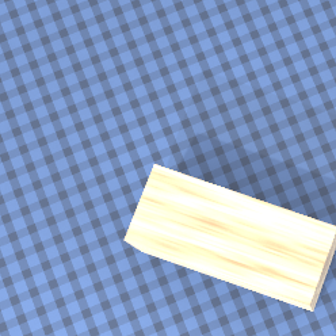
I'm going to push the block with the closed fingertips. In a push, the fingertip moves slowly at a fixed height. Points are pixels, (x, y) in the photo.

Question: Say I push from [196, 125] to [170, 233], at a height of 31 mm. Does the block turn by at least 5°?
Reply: Yes
